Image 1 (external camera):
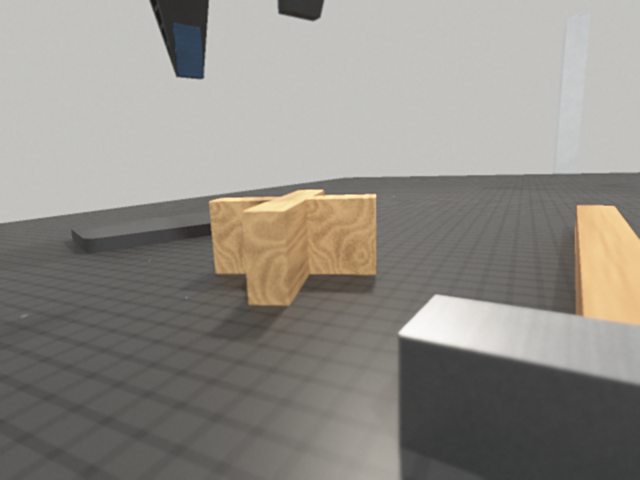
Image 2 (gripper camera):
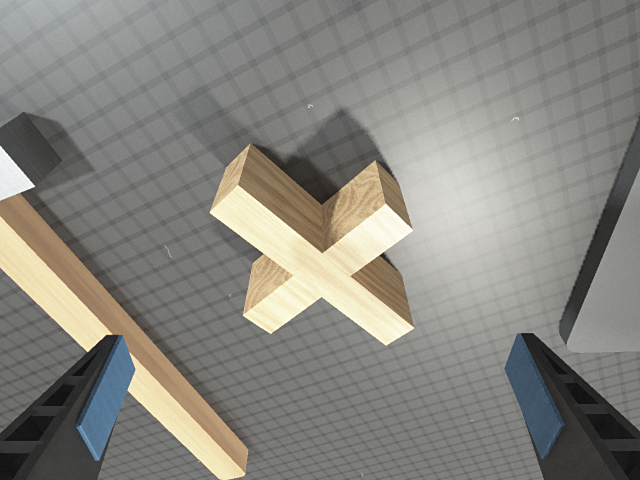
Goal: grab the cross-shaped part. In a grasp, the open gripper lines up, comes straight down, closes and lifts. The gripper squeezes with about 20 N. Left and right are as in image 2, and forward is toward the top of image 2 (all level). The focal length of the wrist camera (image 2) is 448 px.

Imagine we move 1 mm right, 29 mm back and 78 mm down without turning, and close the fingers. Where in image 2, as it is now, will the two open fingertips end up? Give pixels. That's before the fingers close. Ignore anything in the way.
(213, 252) and (429, 251)

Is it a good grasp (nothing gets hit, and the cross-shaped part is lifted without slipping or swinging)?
Yes

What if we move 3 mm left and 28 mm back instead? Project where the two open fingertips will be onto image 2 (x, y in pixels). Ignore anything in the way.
(145, 420) and (474, 419)

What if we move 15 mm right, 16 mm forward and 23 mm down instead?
(203, 239) and (552, 238)

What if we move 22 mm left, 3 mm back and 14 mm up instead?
(8, 415) and (427, 414)

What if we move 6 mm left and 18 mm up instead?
(69, 422) and (510, 421)

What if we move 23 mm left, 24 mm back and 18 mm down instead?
(94, 356) and (392, 355)

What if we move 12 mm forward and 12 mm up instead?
(93, 357) and (546, 356)

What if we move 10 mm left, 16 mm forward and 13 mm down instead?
(91, 264) and (466, 263)

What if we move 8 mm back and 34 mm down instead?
(174, 281) and (464, 281)
